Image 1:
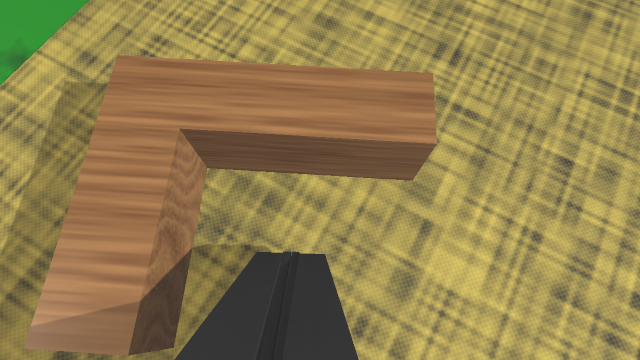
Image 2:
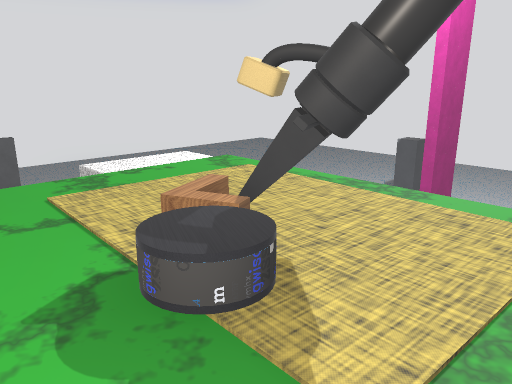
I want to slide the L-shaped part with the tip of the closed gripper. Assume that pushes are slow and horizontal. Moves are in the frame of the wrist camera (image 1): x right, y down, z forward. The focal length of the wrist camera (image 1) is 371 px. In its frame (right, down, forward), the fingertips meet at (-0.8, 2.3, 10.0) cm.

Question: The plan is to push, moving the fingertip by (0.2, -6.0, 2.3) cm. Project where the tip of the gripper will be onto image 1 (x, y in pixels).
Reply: (304, 69)

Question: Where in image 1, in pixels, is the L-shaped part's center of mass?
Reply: (226, 162)

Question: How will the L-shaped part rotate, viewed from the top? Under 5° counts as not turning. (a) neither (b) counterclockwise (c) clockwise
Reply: b
